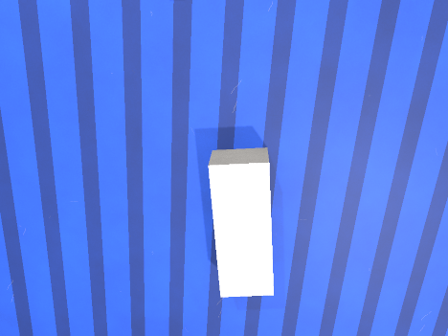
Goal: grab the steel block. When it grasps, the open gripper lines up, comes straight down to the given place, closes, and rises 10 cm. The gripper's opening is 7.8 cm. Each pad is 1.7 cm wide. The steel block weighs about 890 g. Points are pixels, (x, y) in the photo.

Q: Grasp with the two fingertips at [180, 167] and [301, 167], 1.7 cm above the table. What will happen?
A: It swings in the fingers, since they grip too far from its center of mass.
